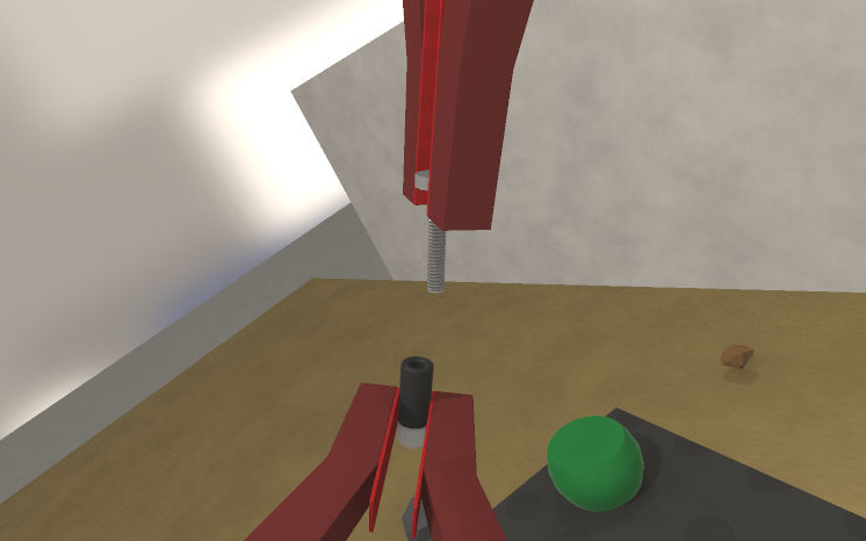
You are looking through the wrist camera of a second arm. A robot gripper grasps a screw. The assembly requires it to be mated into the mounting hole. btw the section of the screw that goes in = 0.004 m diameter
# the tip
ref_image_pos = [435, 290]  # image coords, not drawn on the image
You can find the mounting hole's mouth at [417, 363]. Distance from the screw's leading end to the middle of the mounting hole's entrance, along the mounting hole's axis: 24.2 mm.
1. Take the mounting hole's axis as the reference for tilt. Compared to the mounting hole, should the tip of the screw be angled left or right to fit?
Left.

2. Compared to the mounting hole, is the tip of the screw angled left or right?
Right.

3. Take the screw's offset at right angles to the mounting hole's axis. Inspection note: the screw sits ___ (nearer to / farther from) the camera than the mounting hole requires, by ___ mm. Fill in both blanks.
Nearer to, 10 mm

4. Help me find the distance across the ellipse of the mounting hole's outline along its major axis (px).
17

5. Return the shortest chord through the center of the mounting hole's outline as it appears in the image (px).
8

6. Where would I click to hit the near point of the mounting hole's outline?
[417, 367]

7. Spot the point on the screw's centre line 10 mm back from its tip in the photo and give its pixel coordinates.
[436, 247]

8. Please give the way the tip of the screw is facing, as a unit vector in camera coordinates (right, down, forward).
[0.00, 0.91, 0.42]

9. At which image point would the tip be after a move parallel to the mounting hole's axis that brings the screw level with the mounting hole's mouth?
[428, 384]

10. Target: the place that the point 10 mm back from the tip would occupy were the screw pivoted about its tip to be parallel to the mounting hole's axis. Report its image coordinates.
[439, 247]
